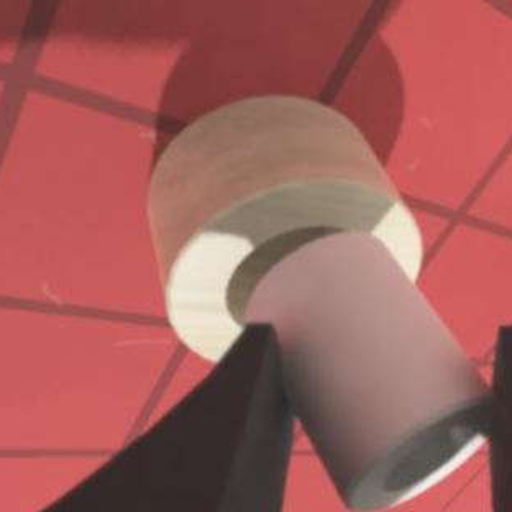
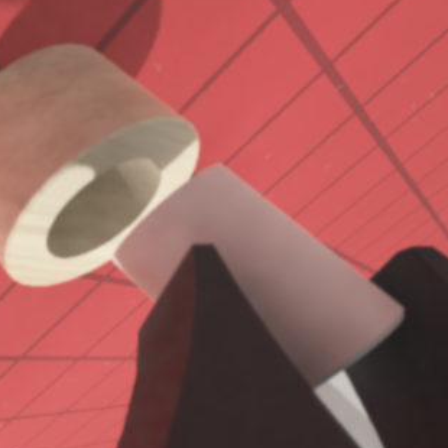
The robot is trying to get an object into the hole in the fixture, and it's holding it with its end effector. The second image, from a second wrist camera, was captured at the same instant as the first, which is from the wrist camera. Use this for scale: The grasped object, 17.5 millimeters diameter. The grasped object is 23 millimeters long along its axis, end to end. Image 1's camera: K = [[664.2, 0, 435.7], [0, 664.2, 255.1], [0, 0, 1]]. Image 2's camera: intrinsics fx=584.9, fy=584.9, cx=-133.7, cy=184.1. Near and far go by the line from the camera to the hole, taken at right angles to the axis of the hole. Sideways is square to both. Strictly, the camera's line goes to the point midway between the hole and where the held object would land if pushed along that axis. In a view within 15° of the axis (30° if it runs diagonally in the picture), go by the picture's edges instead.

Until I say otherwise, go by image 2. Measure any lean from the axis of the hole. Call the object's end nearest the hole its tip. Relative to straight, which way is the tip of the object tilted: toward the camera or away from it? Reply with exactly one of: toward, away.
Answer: toward
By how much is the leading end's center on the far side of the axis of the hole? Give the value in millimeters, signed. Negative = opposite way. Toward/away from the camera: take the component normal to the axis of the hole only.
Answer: -4.6
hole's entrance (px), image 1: [304, 286]
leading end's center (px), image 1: [321, 290]
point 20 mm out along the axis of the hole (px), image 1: [354, 413]
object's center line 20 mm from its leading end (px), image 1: [414, 437]
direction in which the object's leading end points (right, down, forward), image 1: [-0.53, -0.68, 0.50]
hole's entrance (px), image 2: [104, 211]
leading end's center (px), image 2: [166, 215]
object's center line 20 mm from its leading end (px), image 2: [311, 344]
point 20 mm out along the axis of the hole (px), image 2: [213, 323]
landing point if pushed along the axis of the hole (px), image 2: [123, 175]
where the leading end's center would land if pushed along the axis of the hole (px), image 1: [302, 244]
